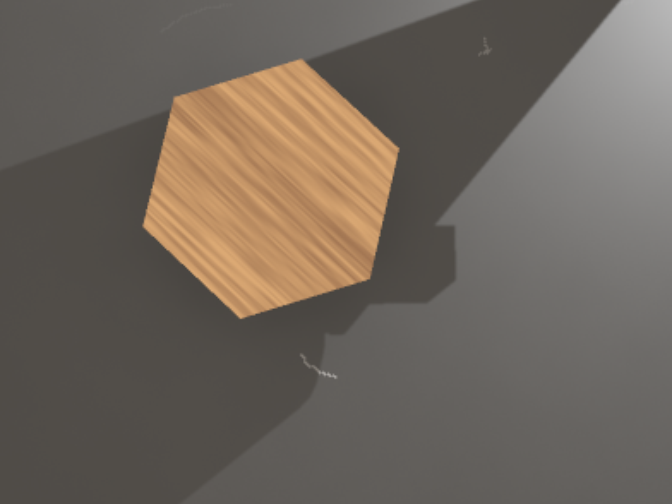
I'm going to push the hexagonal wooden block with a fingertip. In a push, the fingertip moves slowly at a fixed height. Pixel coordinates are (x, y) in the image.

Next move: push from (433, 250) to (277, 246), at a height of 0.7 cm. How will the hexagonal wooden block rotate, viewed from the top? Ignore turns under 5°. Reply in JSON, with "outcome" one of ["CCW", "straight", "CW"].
{"outcome": "CW"}
